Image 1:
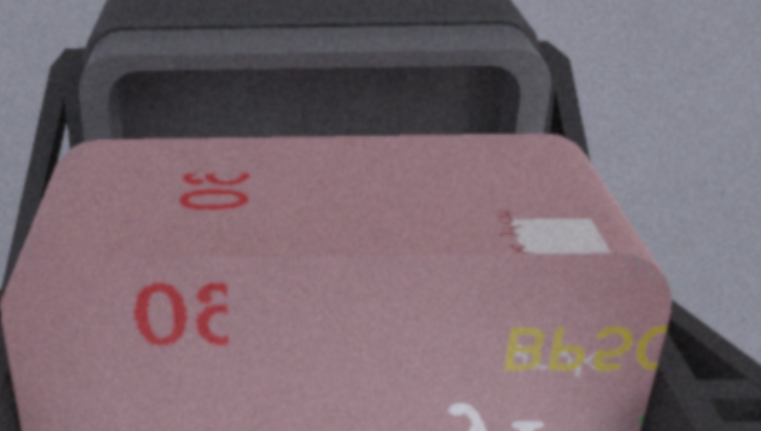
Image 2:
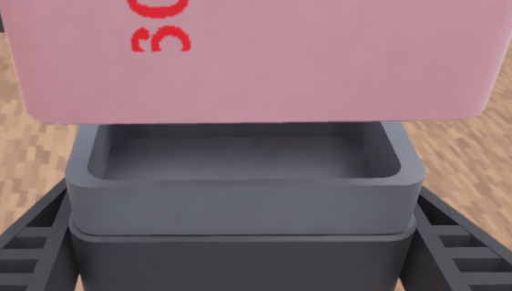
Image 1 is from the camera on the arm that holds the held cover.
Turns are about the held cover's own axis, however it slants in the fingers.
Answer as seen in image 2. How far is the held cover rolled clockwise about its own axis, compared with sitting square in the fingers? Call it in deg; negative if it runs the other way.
0.0
